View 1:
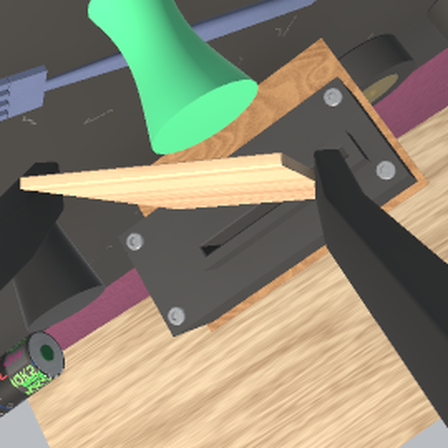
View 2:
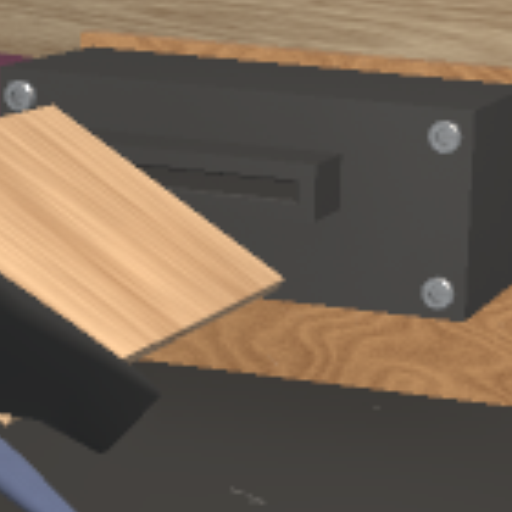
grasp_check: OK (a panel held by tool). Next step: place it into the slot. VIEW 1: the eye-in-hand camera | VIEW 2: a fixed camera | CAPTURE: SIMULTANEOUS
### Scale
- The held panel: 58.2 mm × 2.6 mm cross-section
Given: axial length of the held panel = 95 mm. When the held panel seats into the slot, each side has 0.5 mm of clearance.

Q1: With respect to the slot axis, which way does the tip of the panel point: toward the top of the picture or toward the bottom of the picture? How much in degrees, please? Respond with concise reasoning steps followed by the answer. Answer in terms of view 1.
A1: Tip at [258, 199]
50 mm back along its center line: [211, 187]
If it were straight, that would be at [205, 193]
The difference has a component of 6.1 px toward the top of the picture
At about 3.78 px/mm, that's 6.1 / 3.78 = 1.6 mm
Its back end leans asin(1.6 / 50) = 2° that way, so its tip points toward the bottom of the picture
Final answer: down, 2 degrees
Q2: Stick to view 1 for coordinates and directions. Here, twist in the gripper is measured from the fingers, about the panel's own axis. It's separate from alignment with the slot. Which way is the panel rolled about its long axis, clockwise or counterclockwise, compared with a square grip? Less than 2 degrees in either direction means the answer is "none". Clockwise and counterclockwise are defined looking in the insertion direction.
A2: none
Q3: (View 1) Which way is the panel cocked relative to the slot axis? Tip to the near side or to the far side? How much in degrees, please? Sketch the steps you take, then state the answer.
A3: Tip at [258, 199]
50 mm back along its center line: [211, 187]
If it were straight, that would be at [205, 193]
The difference has a component of 5.8 px to the near side
At about 3.5 px/mm, that's 5.8 / 3.5 = 1.7 mm
Its back end leans asin(1.7 / 50) = 2° that way, so its tip points to the far side
Final answer: far side, 2 degrees
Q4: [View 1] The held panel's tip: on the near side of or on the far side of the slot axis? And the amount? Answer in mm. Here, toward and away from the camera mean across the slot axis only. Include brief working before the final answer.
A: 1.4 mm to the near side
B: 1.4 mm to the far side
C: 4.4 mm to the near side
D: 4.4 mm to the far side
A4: View 1: tip at [258, 199], slot at [272, 201]
View 2: tip at [164, 195], slot at [153, 177]
Let g be the gap along the axis, d the offset away from view 1's camera, and s the offset downward in view 1
s ≈ -0.4 mm
In view 1 it looks 4.7 mm out along the axis: 0.27 g + 0.96 d = 4.7
In view 2 it looks -0.6 mm out along the axis: 0.46 g - 0.39 d - 0.8 s = -0.6
Solving: g = 1.7 mm, d = 4.4 mm
Final answer: D
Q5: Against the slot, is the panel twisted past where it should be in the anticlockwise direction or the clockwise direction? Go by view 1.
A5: clockwise
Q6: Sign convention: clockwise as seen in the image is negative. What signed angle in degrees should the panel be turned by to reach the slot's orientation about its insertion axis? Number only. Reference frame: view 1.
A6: 30
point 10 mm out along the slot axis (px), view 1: [264, 201]
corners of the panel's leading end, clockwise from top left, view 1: [177, 201], [345, 188], [346, 196], [177, 209]
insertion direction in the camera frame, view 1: [0.32, 0.16, 0.93]
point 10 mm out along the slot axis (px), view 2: [130, 185]
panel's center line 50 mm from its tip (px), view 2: [24, 245]
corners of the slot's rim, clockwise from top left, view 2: [16, 153], [296, 182], [295, 201], [16, 171]
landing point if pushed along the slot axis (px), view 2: [168, 194]
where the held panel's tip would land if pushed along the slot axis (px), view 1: [260, 199]
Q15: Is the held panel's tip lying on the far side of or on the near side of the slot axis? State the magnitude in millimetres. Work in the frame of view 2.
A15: near side, 1.5 mm
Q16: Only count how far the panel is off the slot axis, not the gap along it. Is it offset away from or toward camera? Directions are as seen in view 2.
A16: Toward
